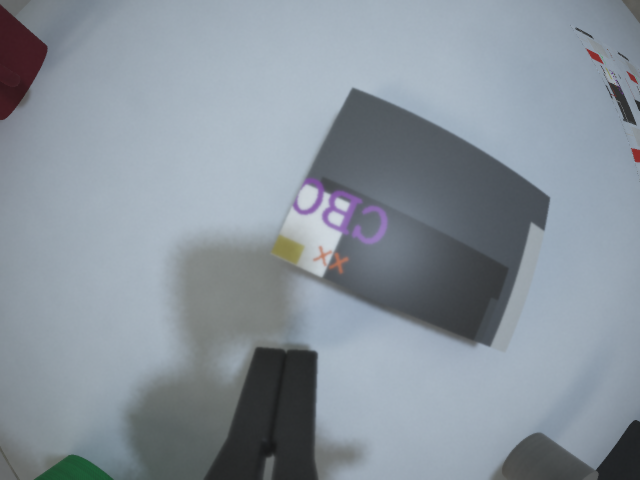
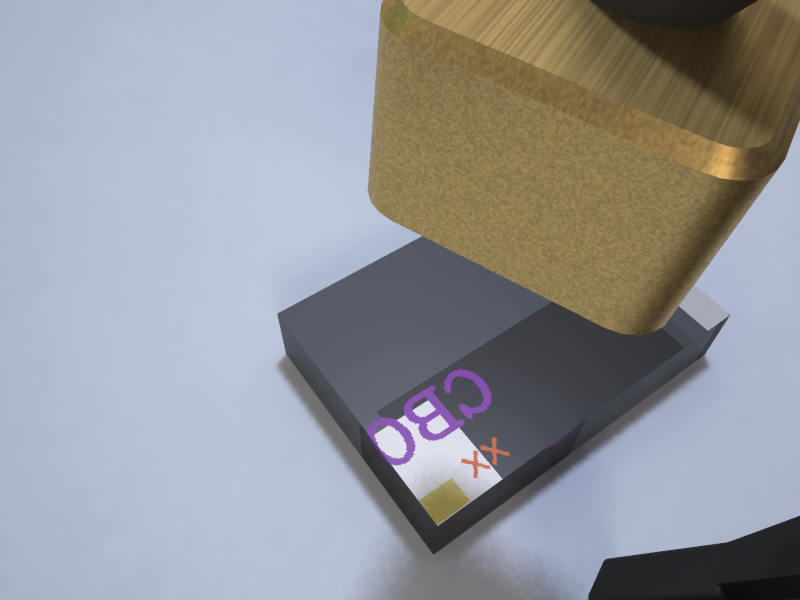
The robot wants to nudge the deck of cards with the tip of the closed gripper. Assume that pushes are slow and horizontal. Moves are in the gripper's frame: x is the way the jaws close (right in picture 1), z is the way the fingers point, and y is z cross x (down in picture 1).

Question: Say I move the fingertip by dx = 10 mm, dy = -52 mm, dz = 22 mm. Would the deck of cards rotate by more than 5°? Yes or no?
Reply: Yes

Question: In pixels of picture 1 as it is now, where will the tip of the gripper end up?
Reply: [323, 188]
